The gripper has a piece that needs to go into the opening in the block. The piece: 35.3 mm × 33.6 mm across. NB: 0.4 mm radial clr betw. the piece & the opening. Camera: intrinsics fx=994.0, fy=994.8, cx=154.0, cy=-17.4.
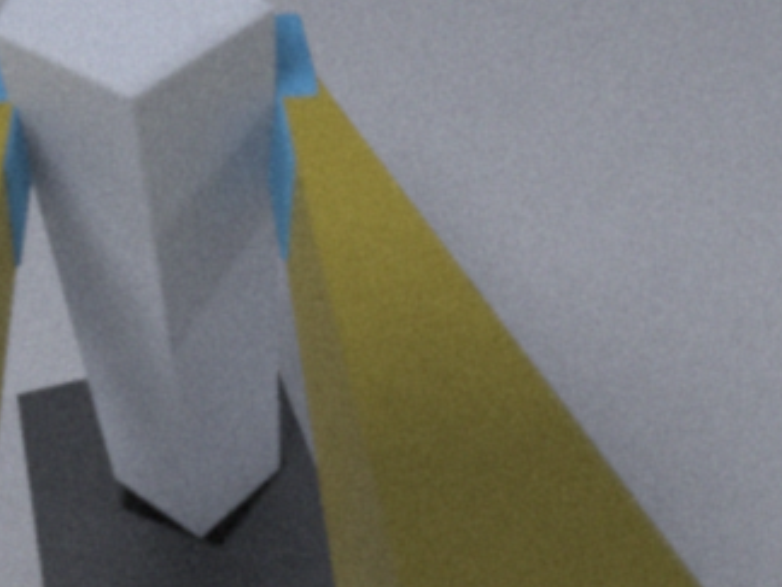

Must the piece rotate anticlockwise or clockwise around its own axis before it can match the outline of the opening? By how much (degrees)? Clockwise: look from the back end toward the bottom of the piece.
anticlockwise, 13°
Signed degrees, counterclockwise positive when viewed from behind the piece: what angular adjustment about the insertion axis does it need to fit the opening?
+13
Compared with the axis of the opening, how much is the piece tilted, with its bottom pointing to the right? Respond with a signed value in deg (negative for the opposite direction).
+3
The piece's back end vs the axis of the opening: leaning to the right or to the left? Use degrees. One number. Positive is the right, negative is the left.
-3
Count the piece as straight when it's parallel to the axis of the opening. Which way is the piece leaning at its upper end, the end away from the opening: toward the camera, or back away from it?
Toward the camera
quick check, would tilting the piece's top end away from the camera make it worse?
no
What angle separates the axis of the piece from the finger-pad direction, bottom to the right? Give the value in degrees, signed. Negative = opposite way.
+5
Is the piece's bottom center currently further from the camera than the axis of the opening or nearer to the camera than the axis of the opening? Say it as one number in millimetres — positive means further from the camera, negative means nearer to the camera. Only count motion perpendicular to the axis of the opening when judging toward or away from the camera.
0.0
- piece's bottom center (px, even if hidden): (195, 448)
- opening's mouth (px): (196, 459)
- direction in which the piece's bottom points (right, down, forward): [0.09, 0.74, 0.67]
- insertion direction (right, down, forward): [0.04, 0.83, 0.56]
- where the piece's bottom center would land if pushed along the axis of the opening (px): (196, 459)
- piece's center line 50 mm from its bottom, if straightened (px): (191, 301)
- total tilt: 9°
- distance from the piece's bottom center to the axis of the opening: 0.0 mm
